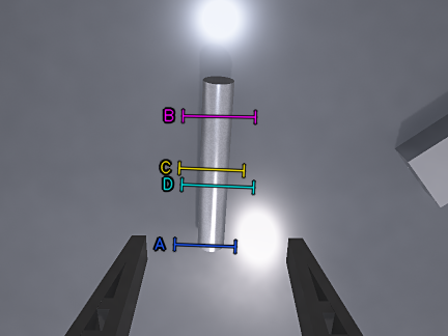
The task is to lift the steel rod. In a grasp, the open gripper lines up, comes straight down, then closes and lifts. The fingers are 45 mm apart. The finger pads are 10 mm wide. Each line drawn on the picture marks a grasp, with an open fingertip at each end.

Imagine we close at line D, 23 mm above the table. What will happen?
The fingers miss it, and close on air.
